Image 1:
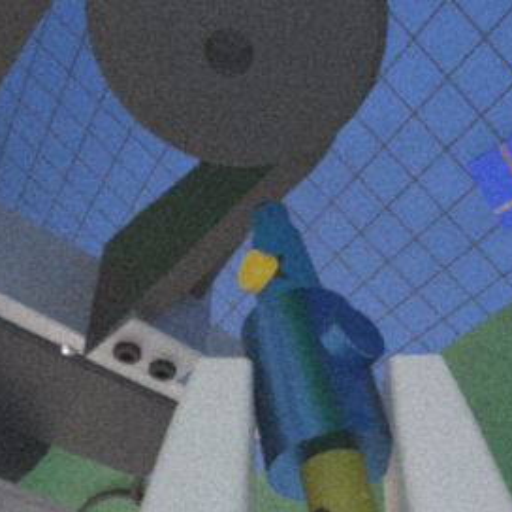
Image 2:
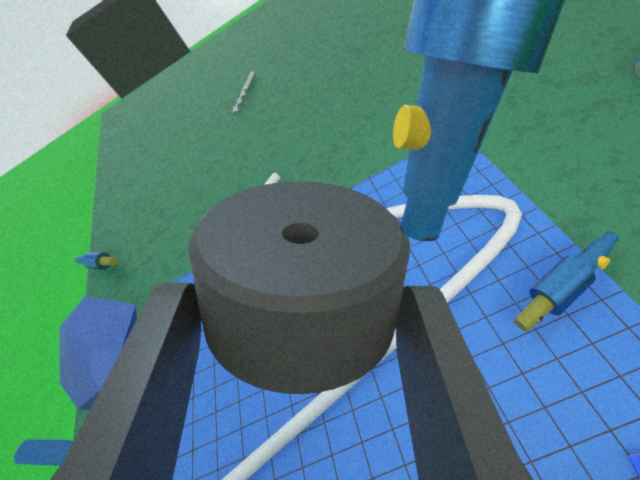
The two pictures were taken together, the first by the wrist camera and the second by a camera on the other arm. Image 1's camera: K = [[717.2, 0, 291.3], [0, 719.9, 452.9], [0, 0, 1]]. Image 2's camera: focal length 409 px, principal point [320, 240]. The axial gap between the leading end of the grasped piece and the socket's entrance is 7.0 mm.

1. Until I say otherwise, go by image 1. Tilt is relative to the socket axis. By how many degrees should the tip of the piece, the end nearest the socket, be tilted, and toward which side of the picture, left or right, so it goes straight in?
10° to the right
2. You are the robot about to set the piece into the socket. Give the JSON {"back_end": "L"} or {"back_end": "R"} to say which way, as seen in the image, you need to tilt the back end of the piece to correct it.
{"back_end": "L"}
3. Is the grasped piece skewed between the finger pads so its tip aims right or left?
left
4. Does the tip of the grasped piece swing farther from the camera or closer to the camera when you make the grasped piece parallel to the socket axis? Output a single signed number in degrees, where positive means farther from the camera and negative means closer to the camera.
-1
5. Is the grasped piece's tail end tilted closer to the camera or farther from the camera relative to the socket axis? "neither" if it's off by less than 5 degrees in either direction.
neither
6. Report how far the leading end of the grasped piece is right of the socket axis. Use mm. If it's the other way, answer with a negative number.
5.7
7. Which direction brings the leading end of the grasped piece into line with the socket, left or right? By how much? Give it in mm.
5.7 mm left
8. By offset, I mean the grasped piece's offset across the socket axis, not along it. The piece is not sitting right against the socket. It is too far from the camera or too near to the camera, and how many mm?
Too far from the camera, by 17.7 mm.
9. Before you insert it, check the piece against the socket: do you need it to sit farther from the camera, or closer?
Closer
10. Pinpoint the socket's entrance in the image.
[229, 54]
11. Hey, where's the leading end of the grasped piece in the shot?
[269, 215]
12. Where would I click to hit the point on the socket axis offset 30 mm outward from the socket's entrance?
[219, 226]
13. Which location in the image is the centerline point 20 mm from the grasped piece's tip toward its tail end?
[296, 323]
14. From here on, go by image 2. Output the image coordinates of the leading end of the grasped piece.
[419, 232]
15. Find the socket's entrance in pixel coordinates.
[300, 232]
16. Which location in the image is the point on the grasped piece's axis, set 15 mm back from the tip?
[452, 117]
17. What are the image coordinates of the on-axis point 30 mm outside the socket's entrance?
[301, 22]
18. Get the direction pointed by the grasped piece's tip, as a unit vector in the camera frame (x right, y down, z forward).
[-0.14, 0.88, 0.46]
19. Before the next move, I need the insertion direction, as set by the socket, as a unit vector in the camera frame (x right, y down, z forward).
[-0.03, 0.82, 0.57]
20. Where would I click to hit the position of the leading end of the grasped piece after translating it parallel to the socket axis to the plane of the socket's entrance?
[410, 273]
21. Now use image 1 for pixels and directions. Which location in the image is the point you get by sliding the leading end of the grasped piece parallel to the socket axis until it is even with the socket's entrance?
[269, 181]
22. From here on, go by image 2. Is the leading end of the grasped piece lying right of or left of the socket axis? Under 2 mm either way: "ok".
right
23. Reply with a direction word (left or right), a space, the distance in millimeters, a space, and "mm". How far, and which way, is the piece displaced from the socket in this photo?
right 17.0 mm
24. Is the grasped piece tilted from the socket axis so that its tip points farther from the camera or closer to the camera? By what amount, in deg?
8 degrees closer
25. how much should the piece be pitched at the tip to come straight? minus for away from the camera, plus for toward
-8°
